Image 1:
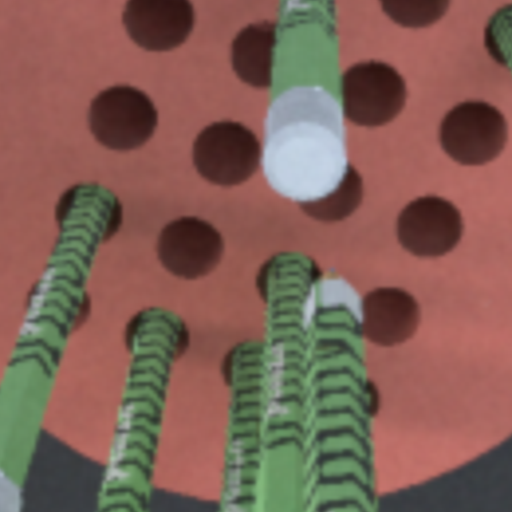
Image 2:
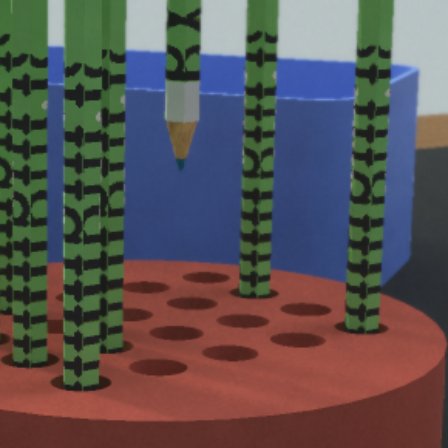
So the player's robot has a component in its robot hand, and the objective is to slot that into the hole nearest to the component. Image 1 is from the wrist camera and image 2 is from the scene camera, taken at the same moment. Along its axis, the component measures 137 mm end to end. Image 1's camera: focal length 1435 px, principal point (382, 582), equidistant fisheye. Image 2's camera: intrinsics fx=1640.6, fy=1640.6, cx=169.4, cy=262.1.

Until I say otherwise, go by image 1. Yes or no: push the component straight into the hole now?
Yes. It's lined up and straight, so guide it straight in.
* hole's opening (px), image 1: (329, 190)
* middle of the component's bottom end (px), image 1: (331, 270)
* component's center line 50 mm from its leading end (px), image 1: (338, 452)
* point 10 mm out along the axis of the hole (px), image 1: (330, 212)
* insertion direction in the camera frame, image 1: [-0.04, -0.59, 0.81]
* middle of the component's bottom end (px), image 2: (180, 170)
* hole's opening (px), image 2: (176, 333)
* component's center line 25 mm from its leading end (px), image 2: (183, 46)
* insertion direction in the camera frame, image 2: [-0.02, 0.97, 0.22]
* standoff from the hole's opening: 34.1 mm
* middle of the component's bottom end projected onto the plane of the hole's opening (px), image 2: (177, 332)
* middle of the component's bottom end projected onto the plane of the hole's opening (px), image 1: (329, 187)
